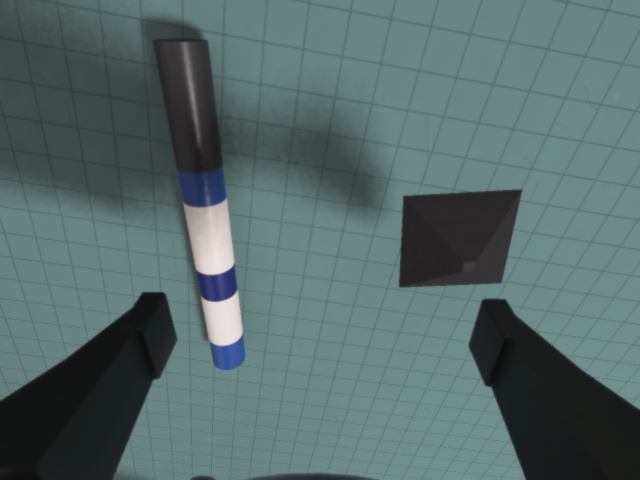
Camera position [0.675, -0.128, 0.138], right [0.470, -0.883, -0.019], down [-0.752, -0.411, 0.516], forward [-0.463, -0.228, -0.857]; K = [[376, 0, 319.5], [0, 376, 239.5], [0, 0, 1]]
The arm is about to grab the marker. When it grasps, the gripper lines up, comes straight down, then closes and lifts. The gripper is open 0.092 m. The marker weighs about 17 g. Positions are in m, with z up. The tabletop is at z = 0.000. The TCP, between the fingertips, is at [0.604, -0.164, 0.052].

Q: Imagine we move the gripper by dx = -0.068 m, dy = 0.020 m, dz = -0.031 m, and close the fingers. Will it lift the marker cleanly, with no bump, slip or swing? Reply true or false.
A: false

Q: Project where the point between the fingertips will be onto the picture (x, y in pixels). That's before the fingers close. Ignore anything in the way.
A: [213, 354]

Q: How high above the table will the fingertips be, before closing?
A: 0.021 m

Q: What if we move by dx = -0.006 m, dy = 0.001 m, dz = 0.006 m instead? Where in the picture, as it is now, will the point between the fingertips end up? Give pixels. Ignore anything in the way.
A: [309, 345]

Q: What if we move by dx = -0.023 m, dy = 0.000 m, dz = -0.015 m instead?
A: [293, 333]
